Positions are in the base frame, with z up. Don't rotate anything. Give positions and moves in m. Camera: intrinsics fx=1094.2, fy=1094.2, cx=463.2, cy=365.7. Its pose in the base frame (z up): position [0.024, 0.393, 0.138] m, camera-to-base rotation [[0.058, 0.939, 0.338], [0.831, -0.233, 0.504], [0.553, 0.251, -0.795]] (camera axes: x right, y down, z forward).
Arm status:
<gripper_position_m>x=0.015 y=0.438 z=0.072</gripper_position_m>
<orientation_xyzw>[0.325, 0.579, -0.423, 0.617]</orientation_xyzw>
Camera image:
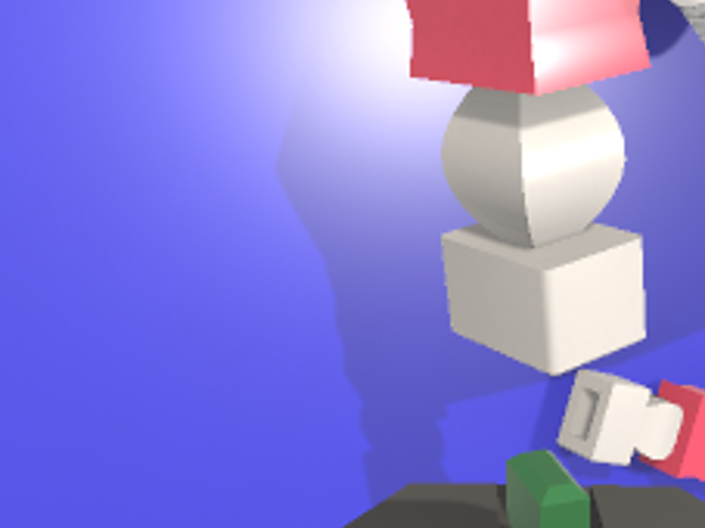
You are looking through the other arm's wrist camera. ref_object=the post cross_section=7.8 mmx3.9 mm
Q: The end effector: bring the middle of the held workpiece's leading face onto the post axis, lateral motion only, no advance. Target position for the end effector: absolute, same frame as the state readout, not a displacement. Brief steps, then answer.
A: Now at x=0.015 y=0.438 z=0.072
Move by x=0.000 y=-0.005 z=0.007
x: 0.015 + 0.000 = 0.015
y: 0.438 - 0.005 = 0.433
z: 0.072 + 0.007 = 0.079
Answer: x=0.015 y=0.433 z=0.079
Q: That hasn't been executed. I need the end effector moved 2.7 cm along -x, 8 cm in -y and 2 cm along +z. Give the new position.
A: x=-0.012 y=0.358 z=0.092
